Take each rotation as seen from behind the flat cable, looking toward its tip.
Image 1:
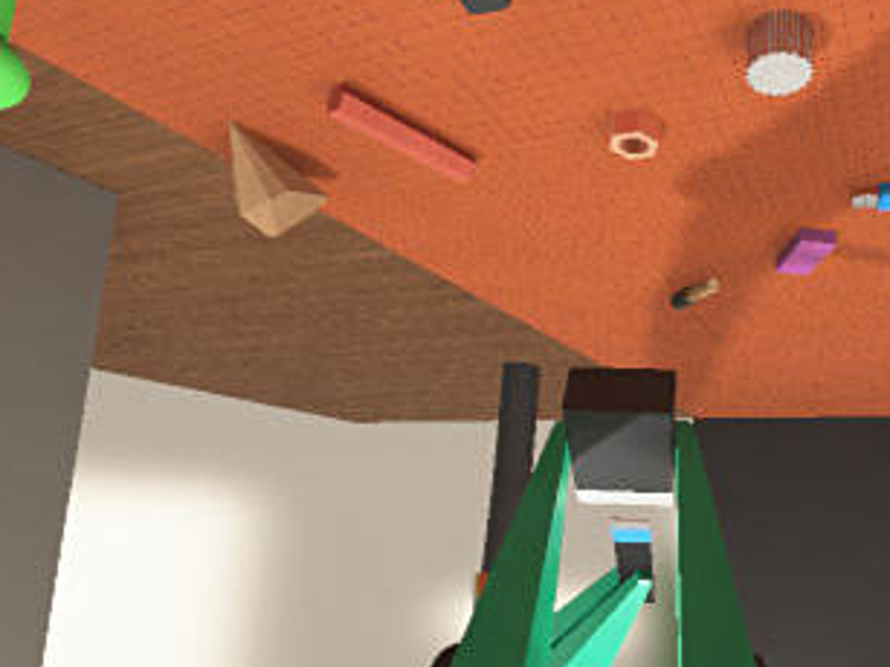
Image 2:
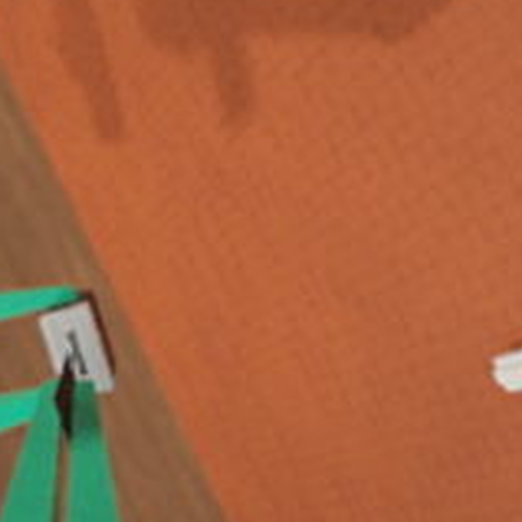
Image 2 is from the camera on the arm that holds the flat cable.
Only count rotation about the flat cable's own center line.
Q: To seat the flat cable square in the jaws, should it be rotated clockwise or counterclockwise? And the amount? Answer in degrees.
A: Clockwise, 16°

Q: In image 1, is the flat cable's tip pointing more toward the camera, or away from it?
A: Toward

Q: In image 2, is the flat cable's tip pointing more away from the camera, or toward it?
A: Away

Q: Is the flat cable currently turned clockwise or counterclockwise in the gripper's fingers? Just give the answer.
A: Counterclockwise
